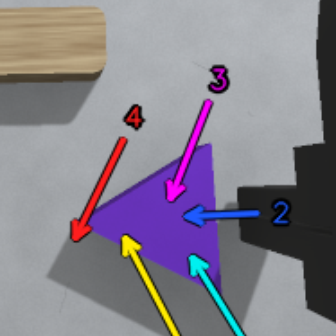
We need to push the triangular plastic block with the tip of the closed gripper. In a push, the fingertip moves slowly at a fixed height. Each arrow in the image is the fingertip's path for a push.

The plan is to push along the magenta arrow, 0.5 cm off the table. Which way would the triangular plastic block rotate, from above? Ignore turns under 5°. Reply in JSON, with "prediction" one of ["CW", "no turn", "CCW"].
{"prediction": "CW"}
